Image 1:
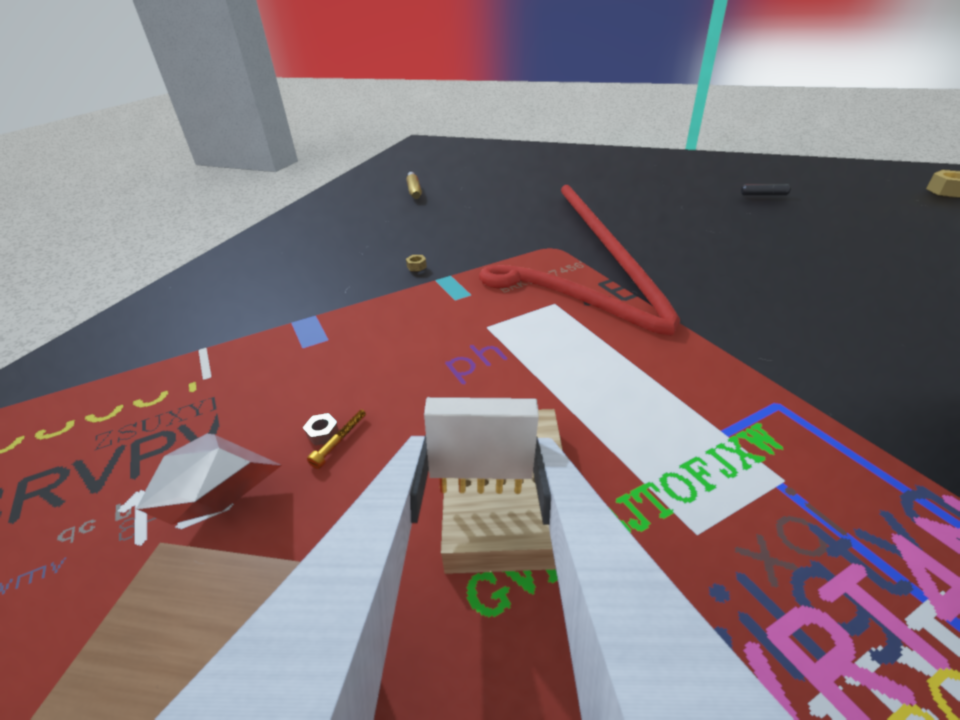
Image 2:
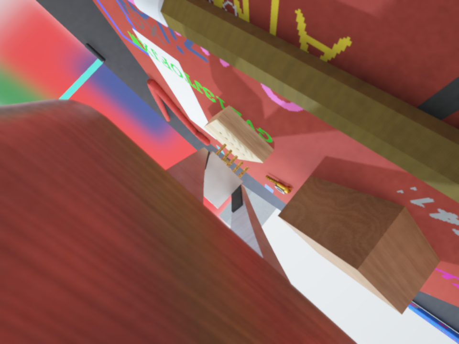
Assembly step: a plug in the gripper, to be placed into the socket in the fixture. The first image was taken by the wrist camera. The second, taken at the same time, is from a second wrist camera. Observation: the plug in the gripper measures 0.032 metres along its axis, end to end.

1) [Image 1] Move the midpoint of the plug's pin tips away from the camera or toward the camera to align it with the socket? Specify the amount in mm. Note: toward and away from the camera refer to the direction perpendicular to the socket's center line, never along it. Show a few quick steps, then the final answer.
Image 1: leading end at [480, 490], socket at [502, 481]
Image 2: leading end at [237, 156], socket at [232, 143]
Let g be the gap along the axis, d the offset away from image 1's camera, and s the offset to the right in image 1
s ≈ -6.2 mm
In image 1 it looks -2.5 mm out along the axis: 0.62 g + 0.78 d + 0.03 s = -2.5
In image 2 it looks 3.6 mm out along the axis: 0.98 g + 0.18 d - 0.03 s = 3.6
Solving: g = 4.7 mm, d = -6.7 mm
Answer: away, 6.7 mm
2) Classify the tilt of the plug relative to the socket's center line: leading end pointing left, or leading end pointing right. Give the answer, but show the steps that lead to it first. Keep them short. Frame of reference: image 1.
Leading end at [480, 490]
30 mm back along its center line: [481, 411]
If it were straight, that would be at [475, 411]
The difference has a component of 6.5 px right
At about 4.21 px/mm, that's 6.5 / 4.21 = 1.5 mm
Its tail end leans asin(1.5 / 30) = 3° that way, so its leading end points left
Answer: left
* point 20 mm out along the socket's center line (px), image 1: [500, 433]
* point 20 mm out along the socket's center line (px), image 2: [211, 167]
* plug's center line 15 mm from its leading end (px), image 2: [220, 173]
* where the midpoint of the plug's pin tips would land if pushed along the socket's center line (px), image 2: [242, 150]
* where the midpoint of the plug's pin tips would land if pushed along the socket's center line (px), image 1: [481, 501]
